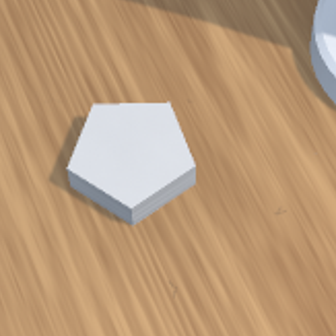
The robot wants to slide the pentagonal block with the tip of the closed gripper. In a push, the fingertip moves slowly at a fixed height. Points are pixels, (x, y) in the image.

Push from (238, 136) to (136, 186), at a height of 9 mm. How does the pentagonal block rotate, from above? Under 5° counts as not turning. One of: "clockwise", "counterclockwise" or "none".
clockwise
